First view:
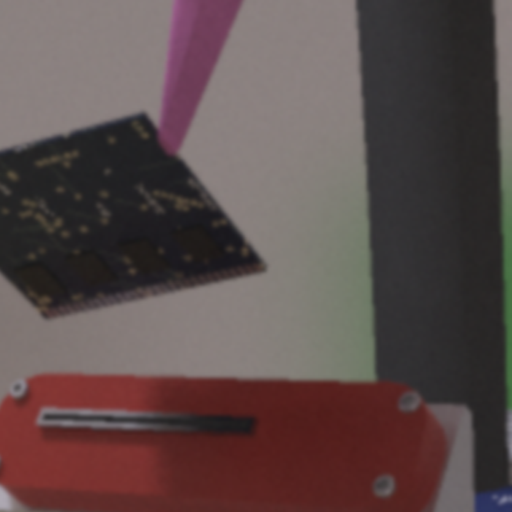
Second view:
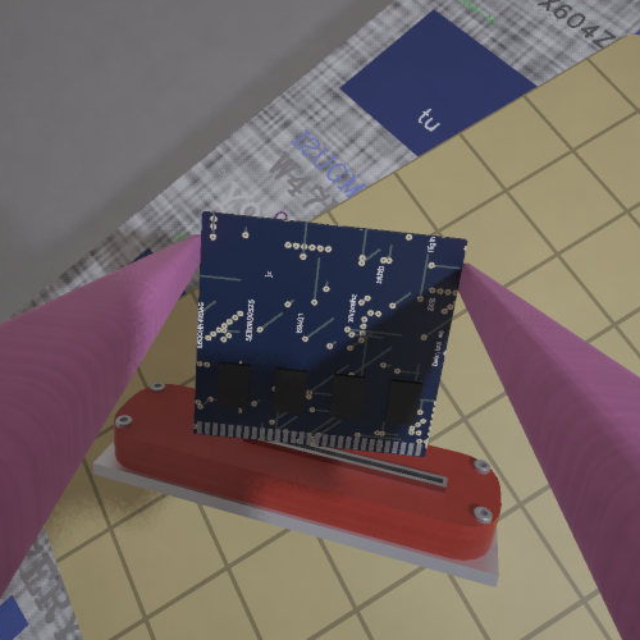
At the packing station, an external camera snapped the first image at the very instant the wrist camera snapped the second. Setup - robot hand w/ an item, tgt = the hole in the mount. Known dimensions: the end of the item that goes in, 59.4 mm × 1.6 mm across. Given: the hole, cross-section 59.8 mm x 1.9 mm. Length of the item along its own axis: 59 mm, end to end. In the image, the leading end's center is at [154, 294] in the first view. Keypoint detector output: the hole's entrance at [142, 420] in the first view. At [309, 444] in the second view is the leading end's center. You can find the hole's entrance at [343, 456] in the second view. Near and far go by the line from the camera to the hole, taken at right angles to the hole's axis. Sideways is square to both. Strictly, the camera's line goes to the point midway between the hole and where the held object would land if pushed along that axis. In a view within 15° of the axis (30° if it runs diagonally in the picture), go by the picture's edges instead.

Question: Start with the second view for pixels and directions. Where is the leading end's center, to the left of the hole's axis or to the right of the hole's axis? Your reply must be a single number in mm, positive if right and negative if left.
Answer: -9.7
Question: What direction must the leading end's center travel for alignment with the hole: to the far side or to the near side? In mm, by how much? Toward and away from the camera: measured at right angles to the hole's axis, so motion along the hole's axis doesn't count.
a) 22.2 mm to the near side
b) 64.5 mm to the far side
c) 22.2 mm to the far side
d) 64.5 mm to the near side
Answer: c
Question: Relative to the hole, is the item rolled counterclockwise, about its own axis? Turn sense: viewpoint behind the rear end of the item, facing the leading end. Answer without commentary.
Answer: yes
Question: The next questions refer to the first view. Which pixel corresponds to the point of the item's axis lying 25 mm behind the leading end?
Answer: [101, 234]
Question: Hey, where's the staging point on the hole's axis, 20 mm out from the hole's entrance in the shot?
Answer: [100, 378]
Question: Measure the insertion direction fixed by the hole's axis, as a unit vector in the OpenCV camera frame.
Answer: [0.48, 0.44, 0.76]
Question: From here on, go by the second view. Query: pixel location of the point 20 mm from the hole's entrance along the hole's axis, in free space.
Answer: [351, 399]
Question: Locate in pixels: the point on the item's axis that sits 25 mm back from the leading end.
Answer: [319, 358]
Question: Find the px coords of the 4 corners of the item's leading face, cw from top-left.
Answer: [198, 430], [420, 453], [421, 457], [197, 434]
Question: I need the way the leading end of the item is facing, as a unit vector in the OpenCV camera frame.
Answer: [-0.10, 0.94, 0.33]
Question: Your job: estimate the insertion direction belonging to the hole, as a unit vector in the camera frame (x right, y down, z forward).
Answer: [-0.10, 0.94, 0.33]
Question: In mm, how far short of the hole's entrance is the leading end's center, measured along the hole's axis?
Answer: 19.4 mm
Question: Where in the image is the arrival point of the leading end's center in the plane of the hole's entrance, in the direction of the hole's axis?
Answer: [302, 504]
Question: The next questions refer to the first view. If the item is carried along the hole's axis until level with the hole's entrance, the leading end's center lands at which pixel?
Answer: [192, 337]
